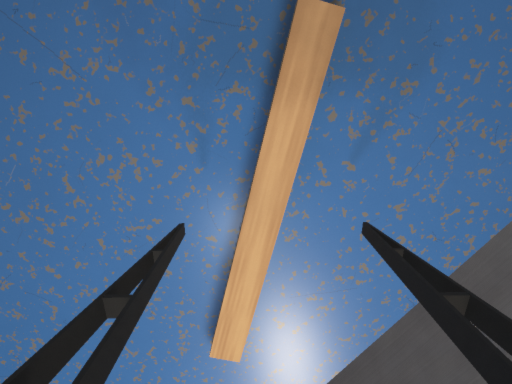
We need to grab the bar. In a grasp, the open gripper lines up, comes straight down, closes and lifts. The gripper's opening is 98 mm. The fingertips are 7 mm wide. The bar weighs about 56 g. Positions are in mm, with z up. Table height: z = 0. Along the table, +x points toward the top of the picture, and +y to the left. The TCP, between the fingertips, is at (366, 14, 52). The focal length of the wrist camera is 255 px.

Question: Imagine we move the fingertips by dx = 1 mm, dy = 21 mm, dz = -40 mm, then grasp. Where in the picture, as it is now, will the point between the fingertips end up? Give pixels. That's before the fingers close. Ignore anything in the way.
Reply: (239, 202)

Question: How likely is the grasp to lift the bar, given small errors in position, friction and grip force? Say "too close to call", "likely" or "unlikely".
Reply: too close to call

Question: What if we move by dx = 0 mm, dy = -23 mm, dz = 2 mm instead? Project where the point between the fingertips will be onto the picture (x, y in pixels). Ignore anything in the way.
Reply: (314, 229)

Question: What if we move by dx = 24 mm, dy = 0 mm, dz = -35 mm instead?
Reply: (270, 171)
